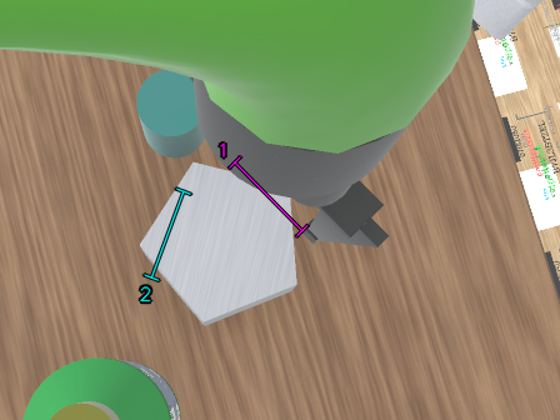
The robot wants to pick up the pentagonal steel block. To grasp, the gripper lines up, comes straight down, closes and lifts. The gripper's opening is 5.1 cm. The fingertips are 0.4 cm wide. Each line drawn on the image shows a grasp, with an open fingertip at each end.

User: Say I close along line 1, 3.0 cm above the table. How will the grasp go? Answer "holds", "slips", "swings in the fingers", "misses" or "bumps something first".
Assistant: slips
